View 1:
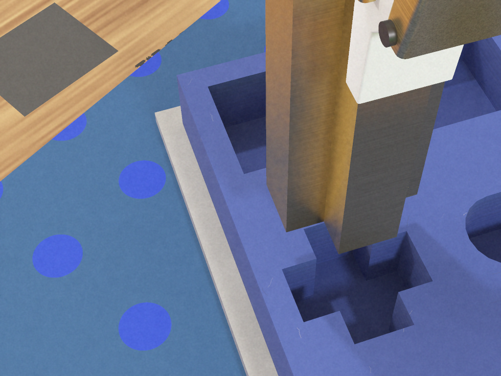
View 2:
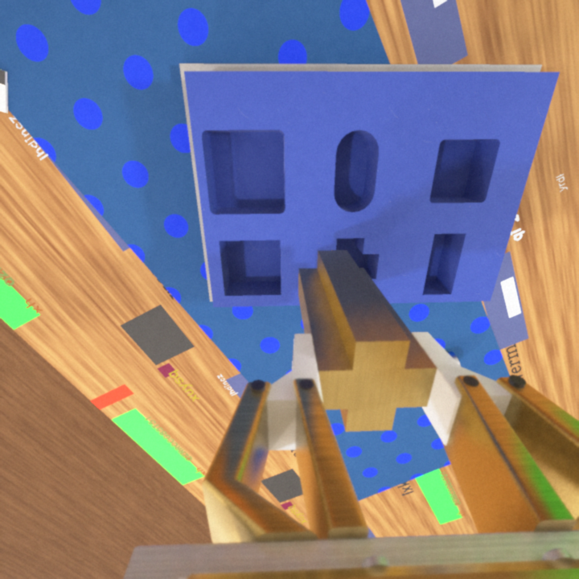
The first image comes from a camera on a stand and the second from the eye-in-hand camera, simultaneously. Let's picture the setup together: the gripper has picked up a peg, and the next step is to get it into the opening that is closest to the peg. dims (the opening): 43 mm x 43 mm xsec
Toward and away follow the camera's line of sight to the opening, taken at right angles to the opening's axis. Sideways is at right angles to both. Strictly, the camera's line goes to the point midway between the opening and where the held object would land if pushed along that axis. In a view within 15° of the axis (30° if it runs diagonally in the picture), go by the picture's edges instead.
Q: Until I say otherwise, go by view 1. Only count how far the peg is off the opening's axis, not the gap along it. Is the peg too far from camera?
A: Yes
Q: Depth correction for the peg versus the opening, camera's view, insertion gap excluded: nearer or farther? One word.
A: nearer
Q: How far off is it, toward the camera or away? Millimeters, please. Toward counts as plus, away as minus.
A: -15 mm
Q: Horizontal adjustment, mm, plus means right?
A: 8 mm
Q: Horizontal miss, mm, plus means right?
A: -8 mm
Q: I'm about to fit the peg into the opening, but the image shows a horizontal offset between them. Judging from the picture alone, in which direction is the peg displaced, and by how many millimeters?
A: Left, 8 mm.
